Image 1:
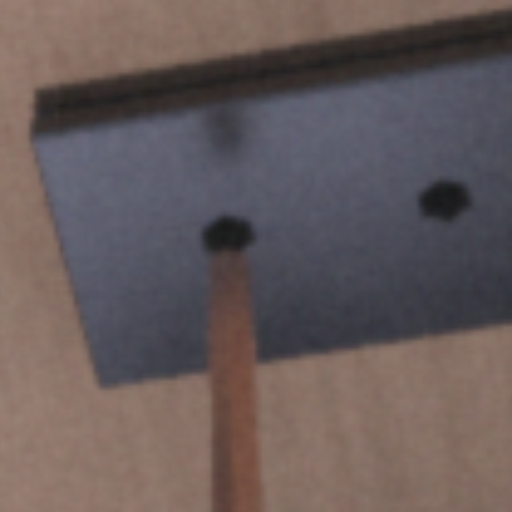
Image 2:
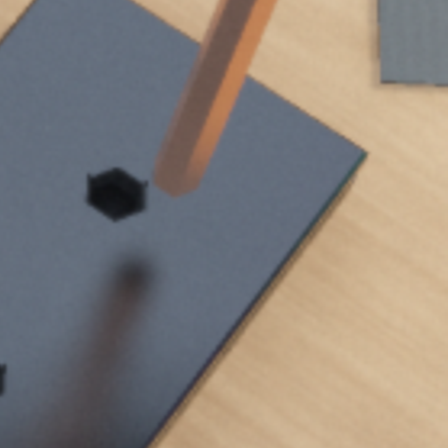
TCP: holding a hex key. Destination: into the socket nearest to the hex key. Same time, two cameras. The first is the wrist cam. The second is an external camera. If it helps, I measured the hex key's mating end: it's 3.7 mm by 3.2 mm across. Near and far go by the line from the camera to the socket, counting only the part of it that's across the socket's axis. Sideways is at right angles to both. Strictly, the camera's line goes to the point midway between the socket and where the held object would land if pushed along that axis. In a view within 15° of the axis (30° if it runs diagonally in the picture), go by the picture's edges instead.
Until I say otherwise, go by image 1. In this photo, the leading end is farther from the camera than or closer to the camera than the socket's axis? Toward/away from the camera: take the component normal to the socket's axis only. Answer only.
closer
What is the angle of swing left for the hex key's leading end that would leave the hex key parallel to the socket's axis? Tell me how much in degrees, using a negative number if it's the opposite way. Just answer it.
-0.3
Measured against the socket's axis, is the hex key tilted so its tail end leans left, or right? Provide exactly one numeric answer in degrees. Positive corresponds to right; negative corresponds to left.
0.3
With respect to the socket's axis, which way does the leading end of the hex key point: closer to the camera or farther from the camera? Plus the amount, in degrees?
0.0°
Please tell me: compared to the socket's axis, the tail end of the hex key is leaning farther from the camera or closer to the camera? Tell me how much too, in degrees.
0.0°
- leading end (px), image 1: [229, 265]
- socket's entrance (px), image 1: [228, 238]
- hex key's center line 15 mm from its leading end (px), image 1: [234, 395]
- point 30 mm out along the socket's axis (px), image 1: [236, 501]
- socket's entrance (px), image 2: [116, 191]
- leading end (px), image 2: [175, 176]
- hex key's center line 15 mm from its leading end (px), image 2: [213, 84]
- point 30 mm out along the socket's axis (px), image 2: [189, 3]
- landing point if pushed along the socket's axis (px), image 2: [154, 226]
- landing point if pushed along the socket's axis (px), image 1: [228, 200]
